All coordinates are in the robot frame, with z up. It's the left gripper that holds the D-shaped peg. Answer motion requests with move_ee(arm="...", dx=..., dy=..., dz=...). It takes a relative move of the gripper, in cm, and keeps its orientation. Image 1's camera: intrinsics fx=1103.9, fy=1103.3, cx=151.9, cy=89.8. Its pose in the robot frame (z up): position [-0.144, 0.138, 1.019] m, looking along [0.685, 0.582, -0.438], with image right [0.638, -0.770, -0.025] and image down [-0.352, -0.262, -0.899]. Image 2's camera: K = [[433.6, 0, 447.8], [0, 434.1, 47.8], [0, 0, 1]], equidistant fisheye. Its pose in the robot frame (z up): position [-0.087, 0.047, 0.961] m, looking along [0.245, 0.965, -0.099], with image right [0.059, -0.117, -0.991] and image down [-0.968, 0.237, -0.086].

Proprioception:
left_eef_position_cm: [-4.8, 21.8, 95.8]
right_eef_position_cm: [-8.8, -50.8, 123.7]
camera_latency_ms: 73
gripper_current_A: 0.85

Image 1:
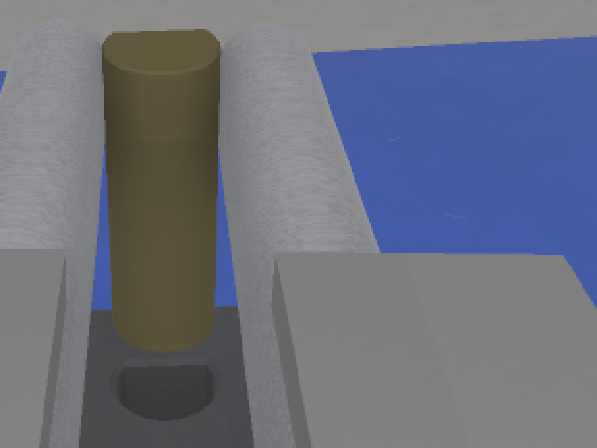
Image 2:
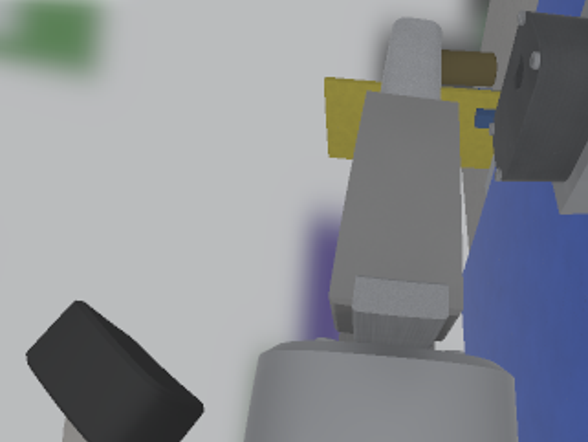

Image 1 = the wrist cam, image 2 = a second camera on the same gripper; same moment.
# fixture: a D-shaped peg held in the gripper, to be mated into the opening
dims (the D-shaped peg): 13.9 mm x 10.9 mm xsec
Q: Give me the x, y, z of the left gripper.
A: [-4.8, 21.8, 95.8]
